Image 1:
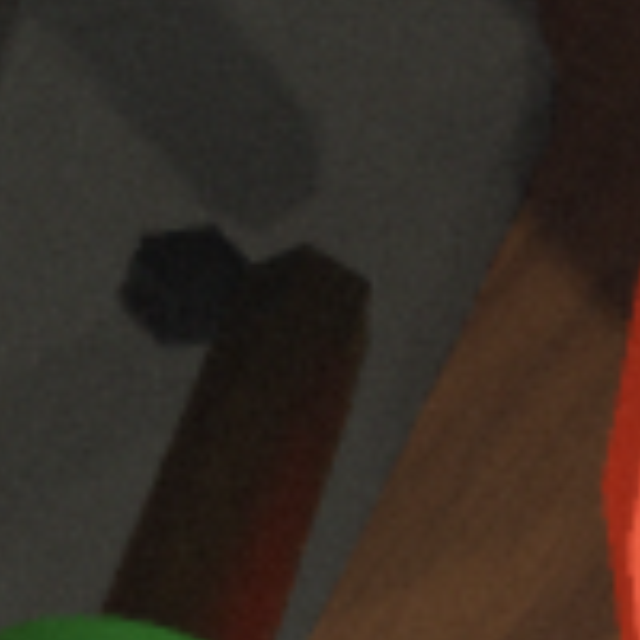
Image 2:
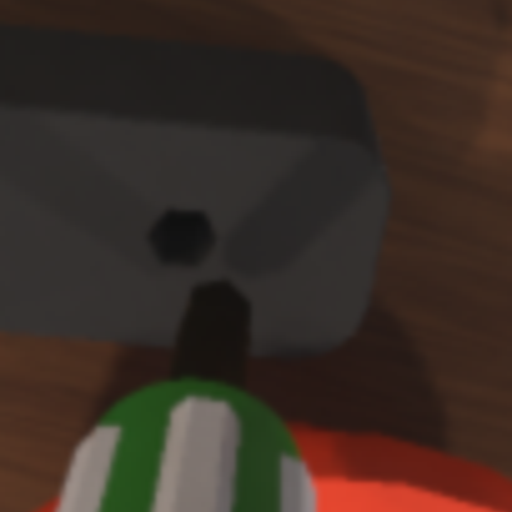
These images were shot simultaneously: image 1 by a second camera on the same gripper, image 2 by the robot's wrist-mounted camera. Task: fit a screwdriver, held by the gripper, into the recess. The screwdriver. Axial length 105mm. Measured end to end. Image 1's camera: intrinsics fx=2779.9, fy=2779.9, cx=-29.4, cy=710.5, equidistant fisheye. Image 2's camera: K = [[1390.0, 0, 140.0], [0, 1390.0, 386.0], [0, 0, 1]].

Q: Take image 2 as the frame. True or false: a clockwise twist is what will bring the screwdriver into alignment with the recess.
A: True
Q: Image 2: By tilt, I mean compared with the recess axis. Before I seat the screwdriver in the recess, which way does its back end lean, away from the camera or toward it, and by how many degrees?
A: Toward the camera, by 11.4 degrees.
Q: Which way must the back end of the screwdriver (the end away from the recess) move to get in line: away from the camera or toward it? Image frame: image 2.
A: Away from the camera
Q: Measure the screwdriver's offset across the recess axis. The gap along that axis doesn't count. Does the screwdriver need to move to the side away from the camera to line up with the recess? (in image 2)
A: No
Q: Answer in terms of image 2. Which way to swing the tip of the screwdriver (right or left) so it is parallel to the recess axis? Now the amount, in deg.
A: 4.2° left
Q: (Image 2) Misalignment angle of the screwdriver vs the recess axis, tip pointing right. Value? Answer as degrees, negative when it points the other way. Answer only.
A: 4.2
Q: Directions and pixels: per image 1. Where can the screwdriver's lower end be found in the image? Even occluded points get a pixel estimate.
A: (307, 302)
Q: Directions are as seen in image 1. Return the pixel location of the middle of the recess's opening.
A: (189, 287)
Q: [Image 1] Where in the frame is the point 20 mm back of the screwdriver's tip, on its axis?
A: (245, 470)
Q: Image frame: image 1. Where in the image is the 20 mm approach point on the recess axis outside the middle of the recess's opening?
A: (185, 442)
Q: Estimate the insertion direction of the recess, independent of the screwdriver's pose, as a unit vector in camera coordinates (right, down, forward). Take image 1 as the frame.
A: [0.08, -0.61, 0.79]
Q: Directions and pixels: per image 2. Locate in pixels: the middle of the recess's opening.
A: (183, 238)
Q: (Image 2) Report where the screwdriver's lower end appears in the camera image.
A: (217, 308)
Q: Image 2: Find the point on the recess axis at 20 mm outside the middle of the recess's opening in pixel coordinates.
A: (184, 316)
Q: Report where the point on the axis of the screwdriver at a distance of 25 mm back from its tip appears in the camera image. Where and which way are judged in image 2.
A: (206, 382)
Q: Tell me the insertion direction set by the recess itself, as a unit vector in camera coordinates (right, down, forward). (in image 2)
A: [0.02, -0.59, 0.81]
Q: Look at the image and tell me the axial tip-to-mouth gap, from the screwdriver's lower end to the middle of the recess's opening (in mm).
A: 7.2
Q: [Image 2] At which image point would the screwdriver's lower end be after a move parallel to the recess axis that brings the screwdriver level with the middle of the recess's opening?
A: (216, 281)
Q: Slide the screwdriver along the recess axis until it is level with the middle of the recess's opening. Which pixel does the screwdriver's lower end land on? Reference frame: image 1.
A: (304, 250)
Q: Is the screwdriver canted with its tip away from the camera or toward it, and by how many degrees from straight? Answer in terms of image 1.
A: Tip toward the camera, 1.5°
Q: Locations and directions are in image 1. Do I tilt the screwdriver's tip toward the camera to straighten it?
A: No.
